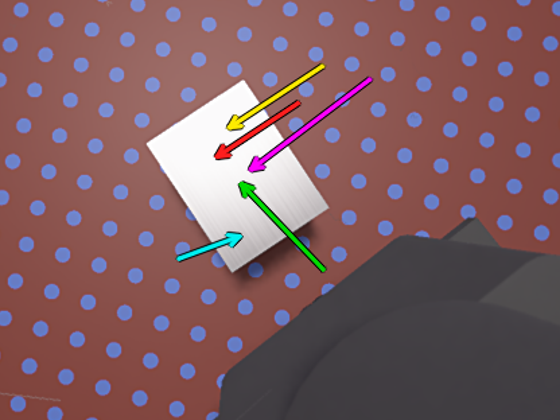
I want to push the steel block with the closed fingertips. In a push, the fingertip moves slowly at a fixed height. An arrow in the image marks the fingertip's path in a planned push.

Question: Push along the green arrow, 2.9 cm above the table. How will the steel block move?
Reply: It slides along with almost no turn.
